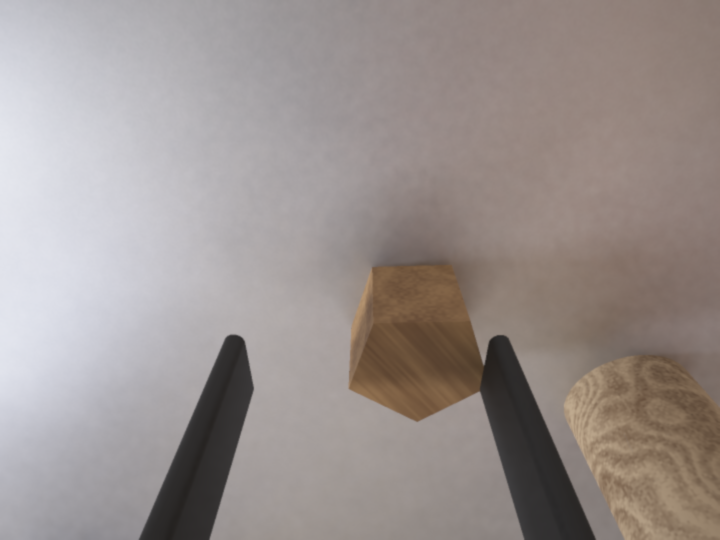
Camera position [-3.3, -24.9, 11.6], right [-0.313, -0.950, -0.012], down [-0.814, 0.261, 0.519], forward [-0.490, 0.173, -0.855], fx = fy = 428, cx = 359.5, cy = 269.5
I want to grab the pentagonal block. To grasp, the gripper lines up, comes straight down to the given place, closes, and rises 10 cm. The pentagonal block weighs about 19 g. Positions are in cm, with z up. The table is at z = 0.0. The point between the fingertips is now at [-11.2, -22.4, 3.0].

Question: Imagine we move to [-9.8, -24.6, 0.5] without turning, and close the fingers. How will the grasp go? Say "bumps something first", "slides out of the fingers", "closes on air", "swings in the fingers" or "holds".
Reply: holds

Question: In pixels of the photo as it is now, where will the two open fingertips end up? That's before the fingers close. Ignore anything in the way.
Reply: [315, 257] and [530, 257]
